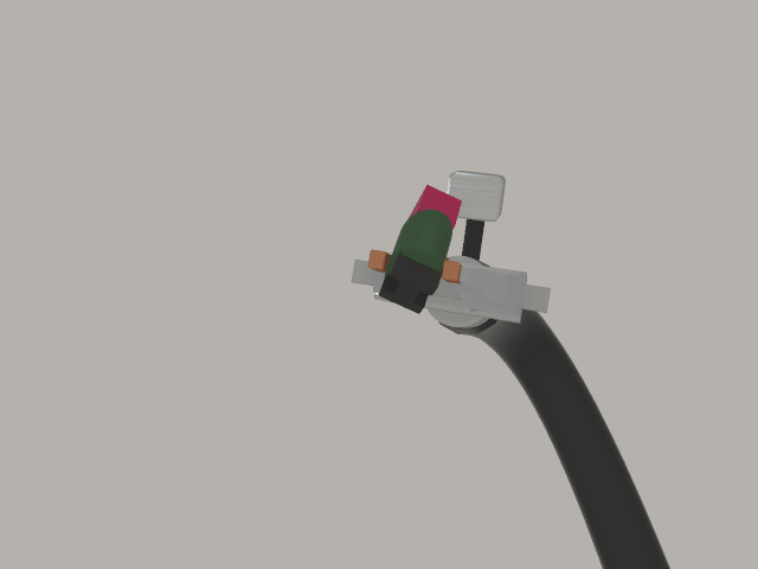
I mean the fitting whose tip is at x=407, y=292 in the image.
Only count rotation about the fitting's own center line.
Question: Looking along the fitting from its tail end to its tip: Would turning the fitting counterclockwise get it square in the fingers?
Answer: No
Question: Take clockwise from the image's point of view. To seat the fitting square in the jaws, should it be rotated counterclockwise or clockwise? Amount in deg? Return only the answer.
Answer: Counterclockwise, 24 deg
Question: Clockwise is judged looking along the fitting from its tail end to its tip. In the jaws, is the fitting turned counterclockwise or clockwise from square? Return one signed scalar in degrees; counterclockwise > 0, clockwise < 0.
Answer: 24
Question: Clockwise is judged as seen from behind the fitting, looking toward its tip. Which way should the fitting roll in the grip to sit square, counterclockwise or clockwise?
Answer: Clockwise
